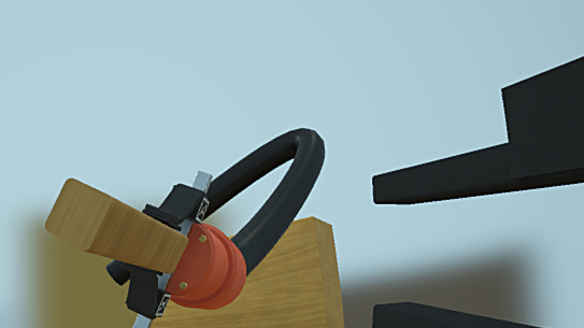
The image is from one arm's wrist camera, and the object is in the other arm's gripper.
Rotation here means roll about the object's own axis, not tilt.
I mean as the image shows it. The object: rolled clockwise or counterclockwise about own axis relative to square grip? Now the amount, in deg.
5° clockwise
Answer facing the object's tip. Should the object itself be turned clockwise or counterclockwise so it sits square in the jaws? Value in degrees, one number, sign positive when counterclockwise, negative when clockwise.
5
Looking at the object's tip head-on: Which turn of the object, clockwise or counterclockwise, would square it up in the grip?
Counterclockwise
